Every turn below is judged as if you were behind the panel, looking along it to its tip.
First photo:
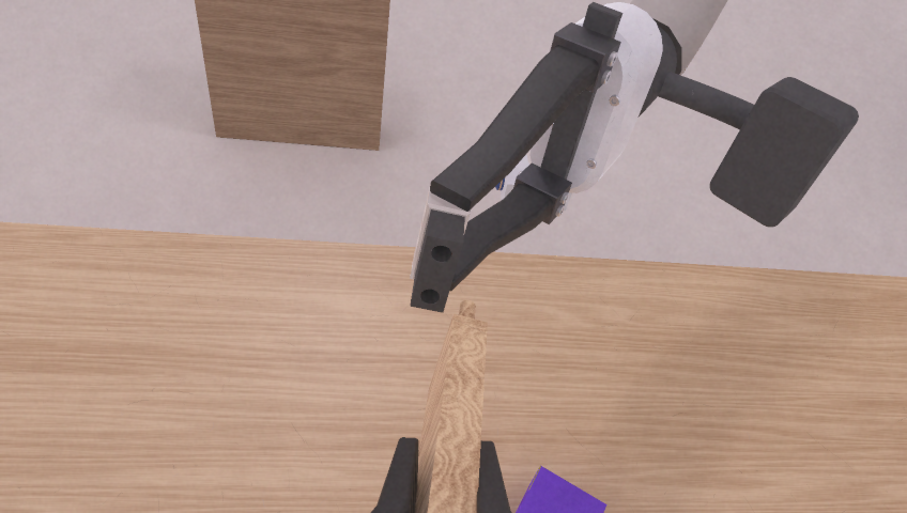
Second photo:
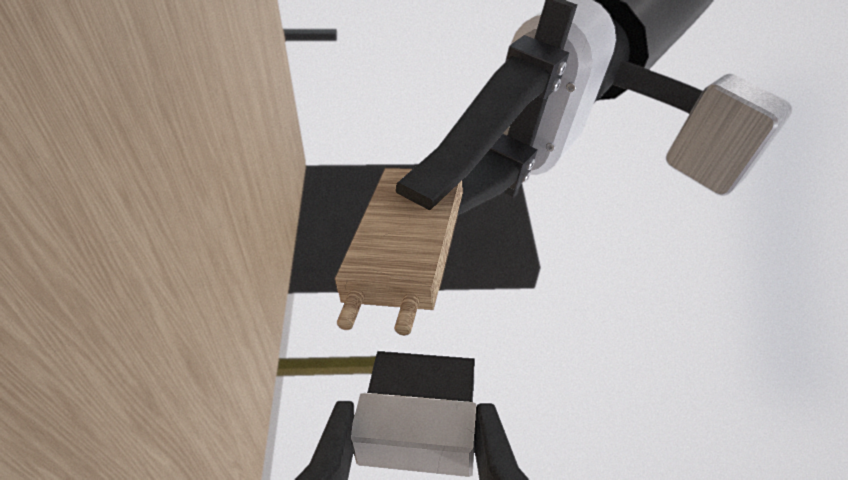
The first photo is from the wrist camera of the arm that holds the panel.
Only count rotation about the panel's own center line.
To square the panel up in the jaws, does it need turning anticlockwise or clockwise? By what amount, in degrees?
13° anticlockwise
